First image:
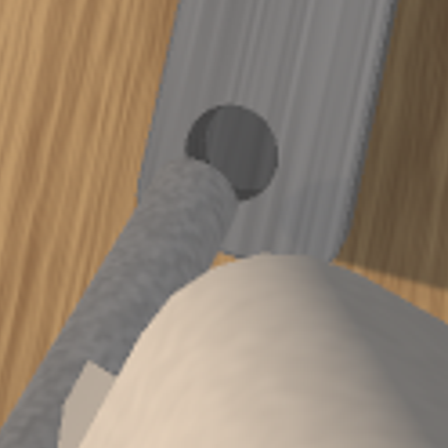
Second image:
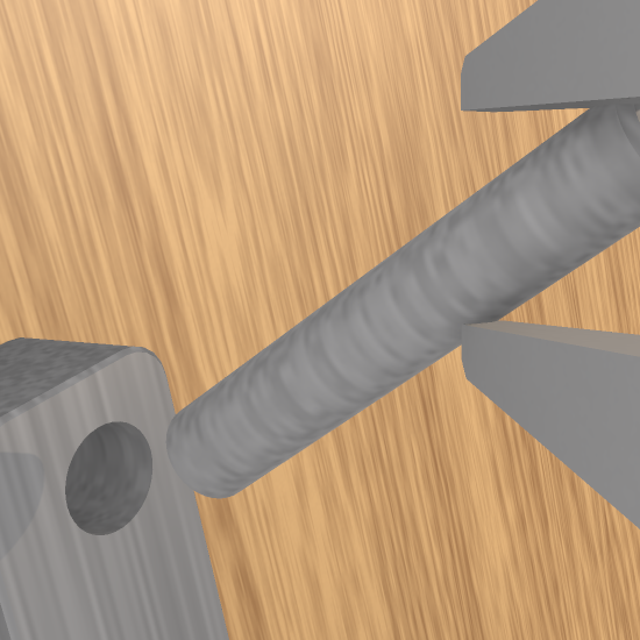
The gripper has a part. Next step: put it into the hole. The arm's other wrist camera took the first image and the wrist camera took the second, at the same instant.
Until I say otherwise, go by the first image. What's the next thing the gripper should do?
Swing the part's back end 10.8° to the right and 29.2° toward the top of the picture, pivoting on its tip. Move the part 1.9 mm to the right and 3.4 mm toward the top of the picture. Then slide it straight in.
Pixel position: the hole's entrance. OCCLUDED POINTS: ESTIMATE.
(231, 153)
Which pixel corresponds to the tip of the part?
(198, 191)
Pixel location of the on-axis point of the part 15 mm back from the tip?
(154, 270)
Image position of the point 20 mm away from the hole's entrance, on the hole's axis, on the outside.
(204, 166)
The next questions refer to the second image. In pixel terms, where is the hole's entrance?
(110, 478)
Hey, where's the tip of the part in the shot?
(204, 454)
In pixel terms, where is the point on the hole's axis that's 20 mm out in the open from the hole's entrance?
(252, 498)
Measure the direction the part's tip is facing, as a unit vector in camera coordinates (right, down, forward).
[-0.73, 0.51, 0.45]
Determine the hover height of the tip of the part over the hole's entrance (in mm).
13.7 mm
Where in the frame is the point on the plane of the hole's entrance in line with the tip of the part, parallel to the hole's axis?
(109, 443)
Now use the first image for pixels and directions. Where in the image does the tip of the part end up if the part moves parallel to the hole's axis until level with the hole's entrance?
(217, 179)
